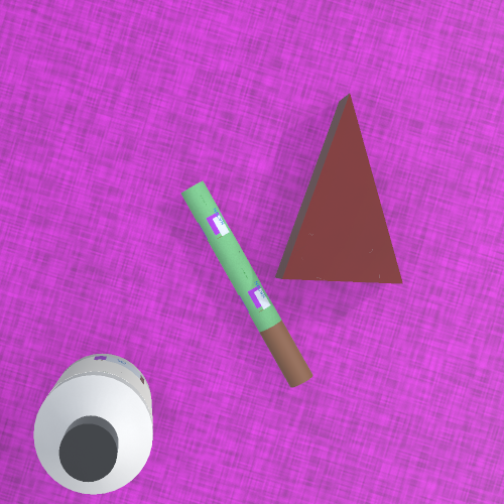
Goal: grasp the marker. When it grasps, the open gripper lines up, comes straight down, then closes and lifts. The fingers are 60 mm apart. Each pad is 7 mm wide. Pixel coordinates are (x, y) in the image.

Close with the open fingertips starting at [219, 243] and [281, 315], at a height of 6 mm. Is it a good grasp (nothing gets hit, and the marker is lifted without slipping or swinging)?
No
